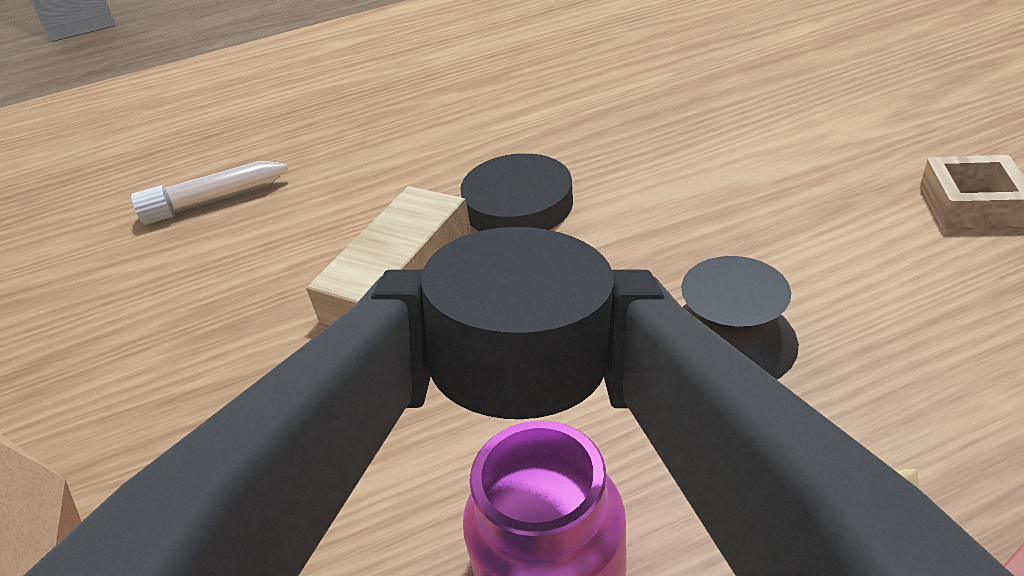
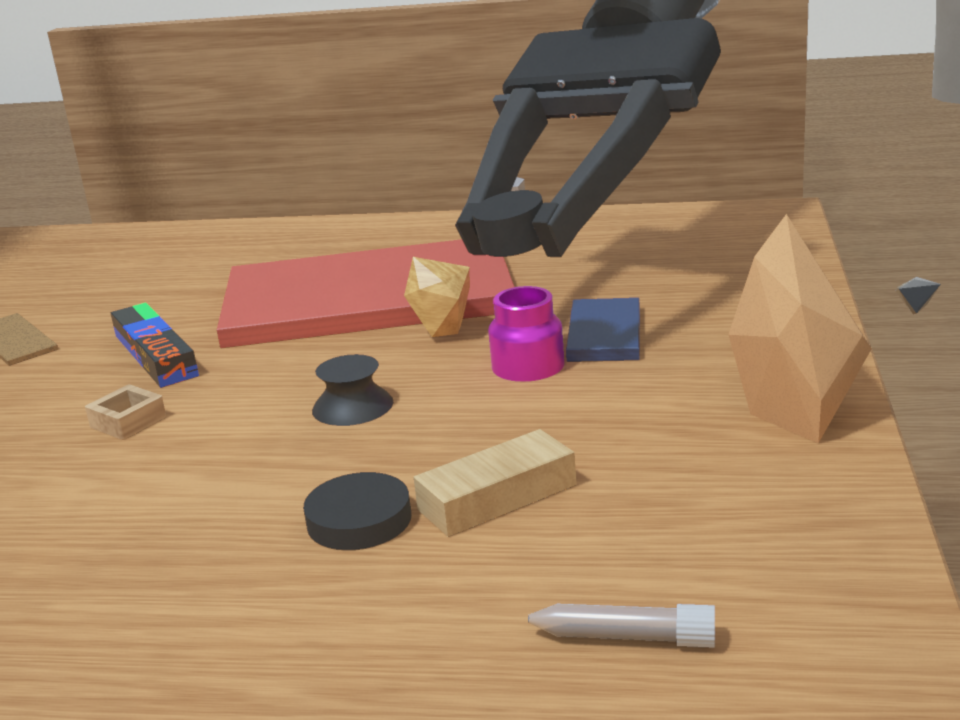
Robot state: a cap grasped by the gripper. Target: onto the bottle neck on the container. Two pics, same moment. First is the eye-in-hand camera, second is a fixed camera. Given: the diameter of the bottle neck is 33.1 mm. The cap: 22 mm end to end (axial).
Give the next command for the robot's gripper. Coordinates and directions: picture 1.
Tilt the cap's back end 6.4° left and 6.6° to the near side, pivoting on its lower end. Shift the cap 0.8 mm right and 5.2 mm to the near side. Then slide it straight on.
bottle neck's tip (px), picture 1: (537, 472)
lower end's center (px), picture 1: (517, 358)
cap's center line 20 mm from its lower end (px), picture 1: (517, 281)
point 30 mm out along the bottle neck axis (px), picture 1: (525, 390)
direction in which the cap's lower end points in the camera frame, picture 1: [0.01, 0.82, 0.57]
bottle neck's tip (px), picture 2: (522, 296)
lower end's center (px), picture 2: (515, 241)
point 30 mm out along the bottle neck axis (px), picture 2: (518, 246)
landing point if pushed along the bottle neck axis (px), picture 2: (520, 300)
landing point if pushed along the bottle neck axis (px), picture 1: (531, 455)
